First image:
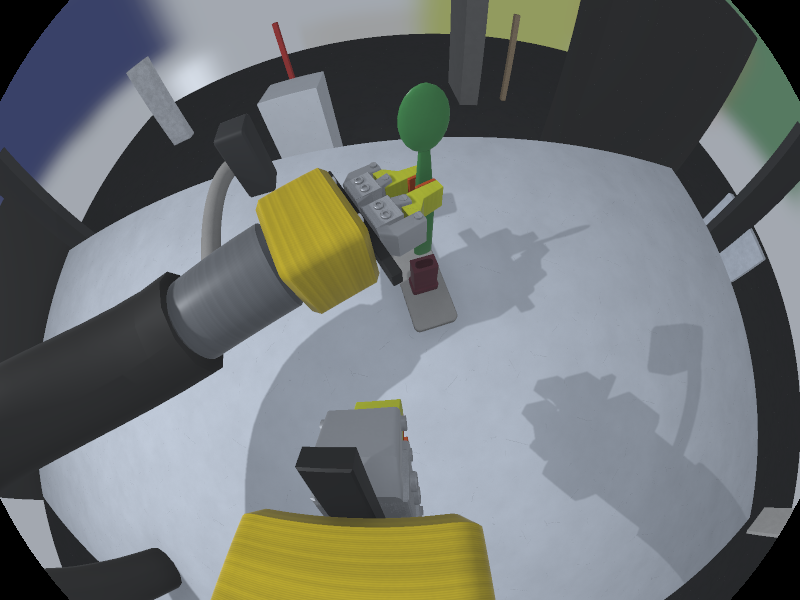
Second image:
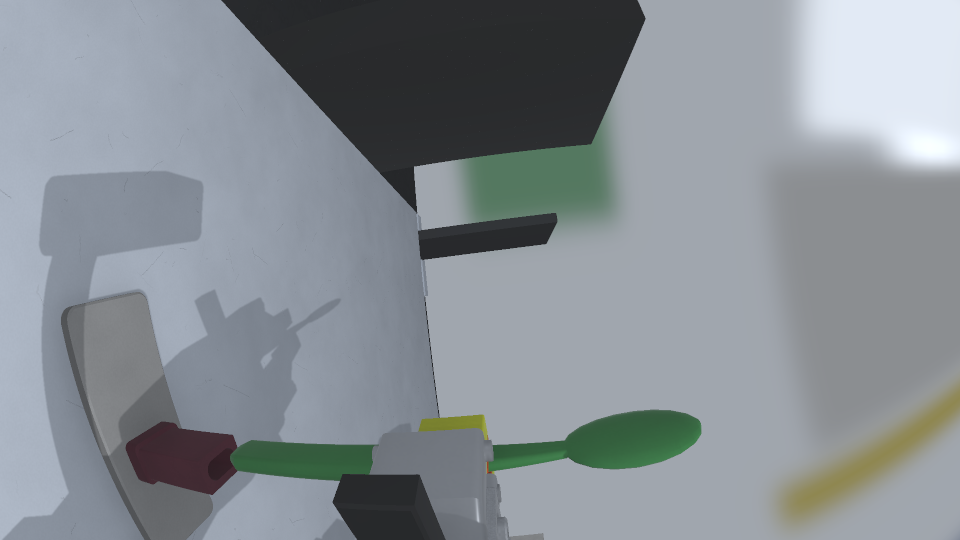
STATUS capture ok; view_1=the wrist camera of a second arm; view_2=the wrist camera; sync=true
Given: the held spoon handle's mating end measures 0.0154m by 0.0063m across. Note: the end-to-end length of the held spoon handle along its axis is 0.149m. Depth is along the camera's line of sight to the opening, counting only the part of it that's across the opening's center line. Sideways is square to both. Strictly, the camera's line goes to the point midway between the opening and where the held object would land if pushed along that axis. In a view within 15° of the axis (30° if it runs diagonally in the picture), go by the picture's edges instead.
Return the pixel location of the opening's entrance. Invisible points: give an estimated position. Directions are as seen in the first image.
[424, 263]
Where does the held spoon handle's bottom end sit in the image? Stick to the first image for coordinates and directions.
[422, 252]
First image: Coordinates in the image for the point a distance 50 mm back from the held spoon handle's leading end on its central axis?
[423, 215]
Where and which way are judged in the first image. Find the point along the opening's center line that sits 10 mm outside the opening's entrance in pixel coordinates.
[424, 257]
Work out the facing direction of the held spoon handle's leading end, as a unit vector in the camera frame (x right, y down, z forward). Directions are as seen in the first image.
[0.06, 0.37, 0.93]
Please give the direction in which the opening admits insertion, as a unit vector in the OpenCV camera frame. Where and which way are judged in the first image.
[0.06, 0.37, 0.93]
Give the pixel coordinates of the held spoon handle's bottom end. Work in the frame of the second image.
[237, 454]
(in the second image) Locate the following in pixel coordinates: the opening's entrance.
[222, 463]
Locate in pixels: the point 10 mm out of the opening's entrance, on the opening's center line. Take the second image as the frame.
[242, 466]
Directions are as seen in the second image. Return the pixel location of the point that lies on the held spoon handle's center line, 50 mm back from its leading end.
[366, 462]
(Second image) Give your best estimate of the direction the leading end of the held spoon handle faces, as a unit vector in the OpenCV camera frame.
[-0.99, 0.12, 0.06]
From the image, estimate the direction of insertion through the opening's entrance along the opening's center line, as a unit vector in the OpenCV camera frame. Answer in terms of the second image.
[-0.99, 0.12, 0.06]
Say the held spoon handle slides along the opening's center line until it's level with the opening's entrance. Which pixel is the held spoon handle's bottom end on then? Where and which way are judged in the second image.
[217, 451]
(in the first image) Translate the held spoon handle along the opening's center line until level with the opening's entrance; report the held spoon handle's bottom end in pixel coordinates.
[422, 258]
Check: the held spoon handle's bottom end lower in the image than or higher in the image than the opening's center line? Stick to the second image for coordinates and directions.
Higher
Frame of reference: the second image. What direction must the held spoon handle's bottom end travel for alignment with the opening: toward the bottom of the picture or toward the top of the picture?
Down
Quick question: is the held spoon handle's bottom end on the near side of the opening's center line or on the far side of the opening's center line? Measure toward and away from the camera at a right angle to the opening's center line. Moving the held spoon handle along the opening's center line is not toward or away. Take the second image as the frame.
Near side
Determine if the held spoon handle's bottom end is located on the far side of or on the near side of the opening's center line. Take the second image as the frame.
Near side
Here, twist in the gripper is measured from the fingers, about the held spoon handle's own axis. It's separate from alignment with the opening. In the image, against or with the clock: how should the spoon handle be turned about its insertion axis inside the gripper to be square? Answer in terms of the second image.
against the clock
